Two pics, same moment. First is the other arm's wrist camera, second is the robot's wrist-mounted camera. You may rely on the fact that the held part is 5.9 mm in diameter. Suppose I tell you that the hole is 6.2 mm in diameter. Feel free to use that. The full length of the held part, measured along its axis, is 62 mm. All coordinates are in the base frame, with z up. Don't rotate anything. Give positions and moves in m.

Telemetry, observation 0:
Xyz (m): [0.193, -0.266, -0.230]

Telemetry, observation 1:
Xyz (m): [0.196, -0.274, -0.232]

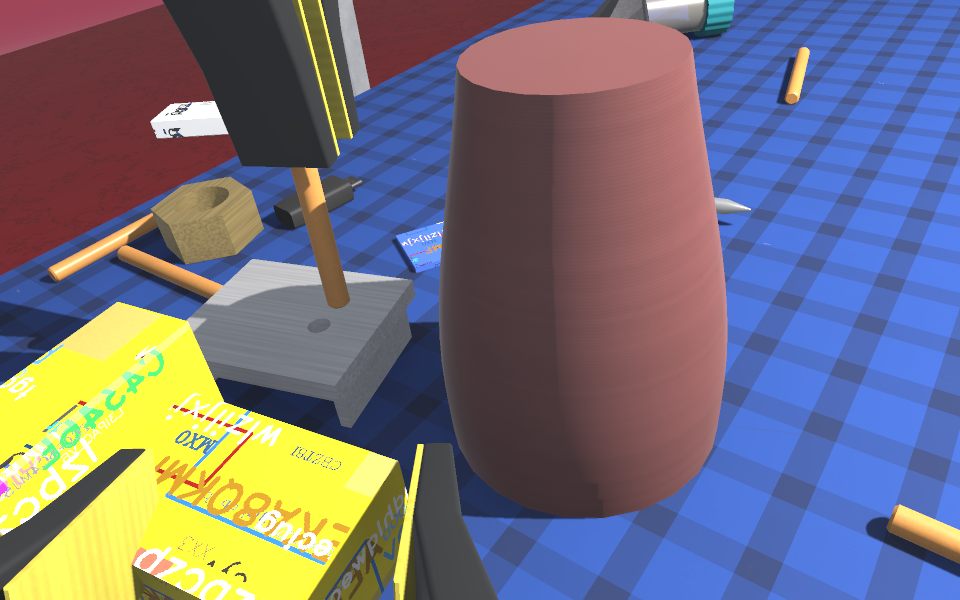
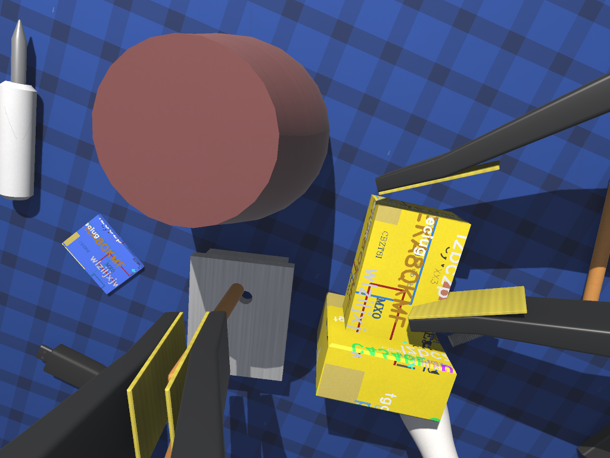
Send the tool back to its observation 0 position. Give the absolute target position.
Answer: [0.193, -0.266, -0.230]

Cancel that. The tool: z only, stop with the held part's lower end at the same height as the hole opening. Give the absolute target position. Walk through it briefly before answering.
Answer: Now at [0.196, -0.274, -0.232]
Move by [0.000, 0.000, -0.007]
x: 0.196 + 0.000 = 0.196
y: -0.274 + 0.000 = -0.274
z: -0.232 - 0.007 = -0.239
=> [0.196, -0.274, -0.239]
